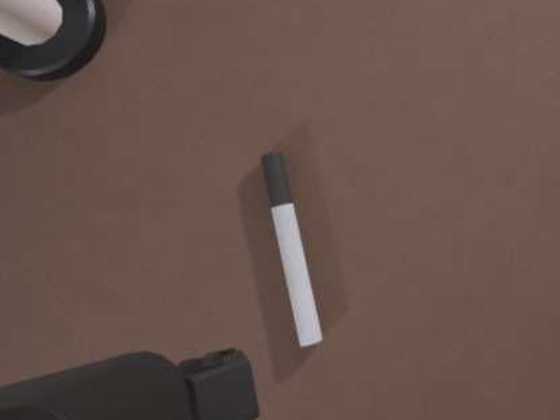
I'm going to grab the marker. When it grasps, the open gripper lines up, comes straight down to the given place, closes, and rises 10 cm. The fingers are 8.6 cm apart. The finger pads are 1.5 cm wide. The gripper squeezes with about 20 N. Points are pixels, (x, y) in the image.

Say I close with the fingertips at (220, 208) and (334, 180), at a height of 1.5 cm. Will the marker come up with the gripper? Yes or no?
No
